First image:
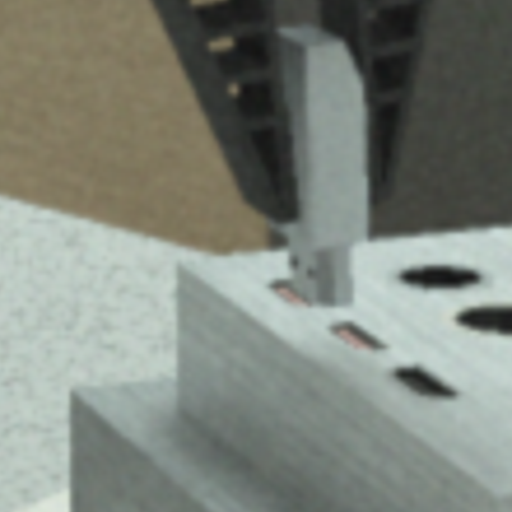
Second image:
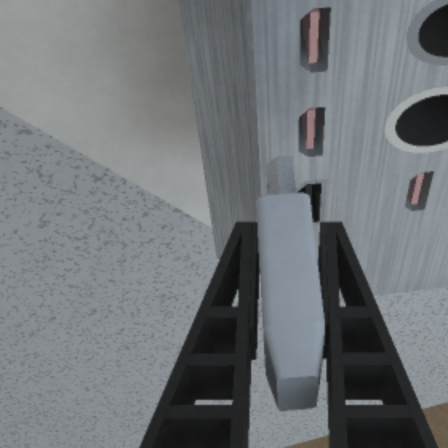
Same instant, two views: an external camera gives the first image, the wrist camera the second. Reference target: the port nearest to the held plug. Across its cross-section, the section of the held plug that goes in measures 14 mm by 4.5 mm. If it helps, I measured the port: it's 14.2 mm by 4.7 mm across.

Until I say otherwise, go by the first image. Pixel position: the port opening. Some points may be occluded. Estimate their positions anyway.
(355, 336)
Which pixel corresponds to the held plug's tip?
(318, 295)
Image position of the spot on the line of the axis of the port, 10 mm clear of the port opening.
(356, 268)
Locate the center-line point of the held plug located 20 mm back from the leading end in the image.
(313, 155)
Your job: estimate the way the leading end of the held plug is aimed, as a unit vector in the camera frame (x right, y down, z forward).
[0.00, 0.97, 0.25]
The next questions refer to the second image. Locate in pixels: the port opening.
(311, 133)
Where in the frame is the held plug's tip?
(279, 179)
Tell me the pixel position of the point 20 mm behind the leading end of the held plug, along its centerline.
(288, 283)
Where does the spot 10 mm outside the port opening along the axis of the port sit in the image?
(319, 178)
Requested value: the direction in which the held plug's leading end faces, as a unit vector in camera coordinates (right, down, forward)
[-0.08, -0.70, 0.71]
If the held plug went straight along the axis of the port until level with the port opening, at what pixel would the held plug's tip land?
(274, 146)
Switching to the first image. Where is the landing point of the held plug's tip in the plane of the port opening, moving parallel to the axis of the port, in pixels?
(318, 347)
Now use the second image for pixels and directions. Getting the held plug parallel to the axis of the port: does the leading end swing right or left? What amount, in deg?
2 deg left
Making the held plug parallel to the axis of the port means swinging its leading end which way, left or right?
Left
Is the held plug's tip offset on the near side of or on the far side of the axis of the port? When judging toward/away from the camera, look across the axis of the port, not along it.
Far side
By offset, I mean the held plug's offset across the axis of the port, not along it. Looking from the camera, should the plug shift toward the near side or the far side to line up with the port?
Near side
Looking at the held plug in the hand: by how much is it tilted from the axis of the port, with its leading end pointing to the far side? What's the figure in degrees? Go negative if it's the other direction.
1
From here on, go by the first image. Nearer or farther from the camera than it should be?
nearer
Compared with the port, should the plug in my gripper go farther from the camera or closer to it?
It should go farther from the camera.
